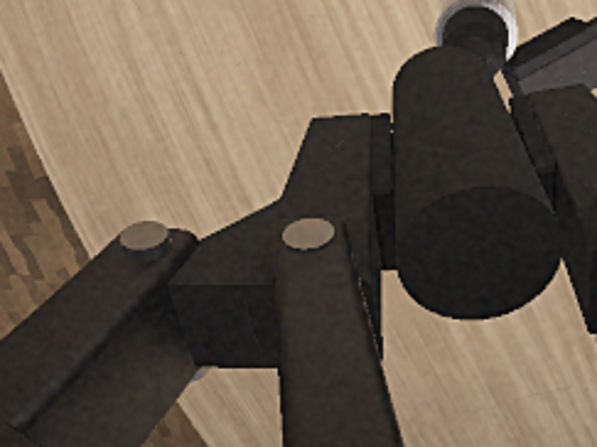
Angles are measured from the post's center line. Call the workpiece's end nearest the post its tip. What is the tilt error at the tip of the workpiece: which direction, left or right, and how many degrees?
Left, 8°

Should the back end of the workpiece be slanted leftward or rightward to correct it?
It should be slanted leftward.

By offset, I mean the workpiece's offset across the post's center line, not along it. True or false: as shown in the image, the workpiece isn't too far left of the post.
False

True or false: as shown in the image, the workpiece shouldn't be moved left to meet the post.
True

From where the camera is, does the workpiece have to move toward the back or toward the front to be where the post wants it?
front

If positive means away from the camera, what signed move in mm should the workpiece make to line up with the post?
-1 mm
